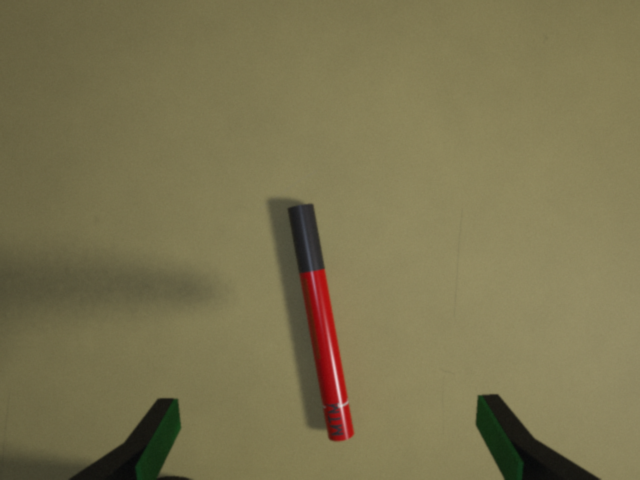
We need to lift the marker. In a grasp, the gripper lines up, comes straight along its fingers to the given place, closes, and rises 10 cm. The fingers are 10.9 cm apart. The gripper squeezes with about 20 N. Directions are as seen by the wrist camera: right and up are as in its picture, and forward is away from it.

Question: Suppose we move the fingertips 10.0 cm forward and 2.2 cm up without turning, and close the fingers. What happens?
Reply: It's held firmly, and lifts cleanly.

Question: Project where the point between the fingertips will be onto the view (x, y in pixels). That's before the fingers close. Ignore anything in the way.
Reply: [323, 308]

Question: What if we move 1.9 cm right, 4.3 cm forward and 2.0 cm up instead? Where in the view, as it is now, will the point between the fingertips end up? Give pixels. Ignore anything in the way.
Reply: [365, 332]

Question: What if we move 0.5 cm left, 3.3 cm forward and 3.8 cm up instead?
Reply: [314, 296]
